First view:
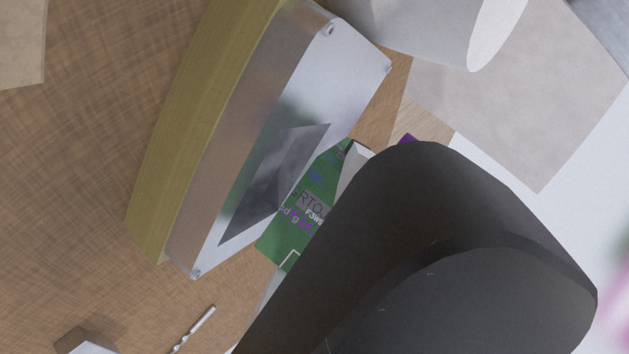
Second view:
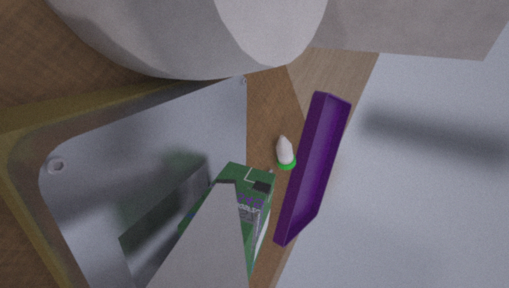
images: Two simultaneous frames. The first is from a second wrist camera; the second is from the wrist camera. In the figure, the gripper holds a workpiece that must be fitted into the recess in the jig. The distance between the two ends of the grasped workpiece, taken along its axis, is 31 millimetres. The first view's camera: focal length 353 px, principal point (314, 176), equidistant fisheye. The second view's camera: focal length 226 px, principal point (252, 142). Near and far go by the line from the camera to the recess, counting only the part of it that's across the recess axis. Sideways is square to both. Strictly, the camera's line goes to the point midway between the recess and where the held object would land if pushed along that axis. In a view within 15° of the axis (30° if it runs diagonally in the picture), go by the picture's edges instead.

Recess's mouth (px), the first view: (278, 179)
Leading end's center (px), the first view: (303, 187)
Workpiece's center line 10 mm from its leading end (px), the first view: (319, 199)
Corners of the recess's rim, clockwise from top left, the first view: (279, 129), (331, 122), (278, 210), (216, 247)
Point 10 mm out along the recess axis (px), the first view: (295, 192)
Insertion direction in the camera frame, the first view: [-0.79, -0.58, 0.19]
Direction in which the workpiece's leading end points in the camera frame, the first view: [-0.78, -0.62, 0.09]
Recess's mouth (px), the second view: (179, 234)
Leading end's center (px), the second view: (208, 221)
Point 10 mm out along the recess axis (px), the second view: (194, 240)
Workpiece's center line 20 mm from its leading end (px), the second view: (239, 233)
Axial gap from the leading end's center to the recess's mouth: 8.3 mm
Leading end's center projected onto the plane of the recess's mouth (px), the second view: (197, 217)
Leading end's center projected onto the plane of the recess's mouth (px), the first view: (290, 177)

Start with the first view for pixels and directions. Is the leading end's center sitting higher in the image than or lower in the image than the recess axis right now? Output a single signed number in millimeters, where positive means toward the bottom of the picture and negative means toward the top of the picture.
-4.4

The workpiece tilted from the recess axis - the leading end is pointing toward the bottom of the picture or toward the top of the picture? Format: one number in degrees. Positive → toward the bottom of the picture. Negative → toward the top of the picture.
-2

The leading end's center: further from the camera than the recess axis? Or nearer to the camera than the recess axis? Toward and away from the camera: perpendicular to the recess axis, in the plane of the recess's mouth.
Further

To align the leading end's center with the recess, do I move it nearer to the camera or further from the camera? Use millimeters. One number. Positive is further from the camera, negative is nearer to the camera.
-15.4

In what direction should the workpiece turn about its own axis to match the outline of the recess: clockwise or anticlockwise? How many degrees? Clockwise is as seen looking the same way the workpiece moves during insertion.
1° clockwise

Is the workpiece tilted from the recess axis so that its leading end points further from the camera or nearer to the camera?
Nearer

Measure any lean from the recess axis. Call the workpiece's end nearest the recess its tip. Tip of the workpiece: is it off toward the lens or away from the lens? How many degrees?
Toward the lens, 6°
